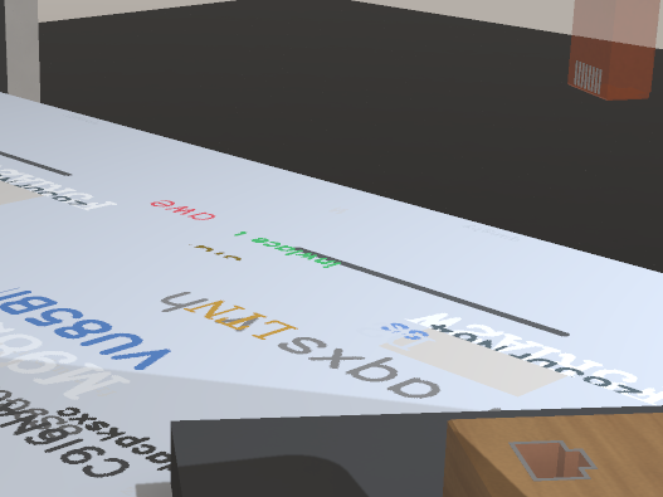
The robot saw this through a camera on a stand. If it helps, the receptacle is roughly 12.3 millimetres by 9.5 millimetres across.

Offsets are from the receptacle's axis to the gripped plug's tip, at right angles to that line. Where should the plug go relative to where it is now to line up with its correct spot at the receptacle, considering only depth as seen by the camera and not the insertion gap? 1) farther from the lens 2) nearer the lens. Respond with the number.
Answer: 2
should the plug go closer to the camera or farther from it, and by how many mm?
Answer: closer to the camera, 3 mm
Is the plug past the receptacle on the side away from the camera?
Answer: Yes
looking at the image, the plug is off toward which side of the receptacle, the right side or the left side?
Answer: the right side
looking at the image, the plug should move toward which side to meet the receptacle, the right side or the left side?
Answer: the left side
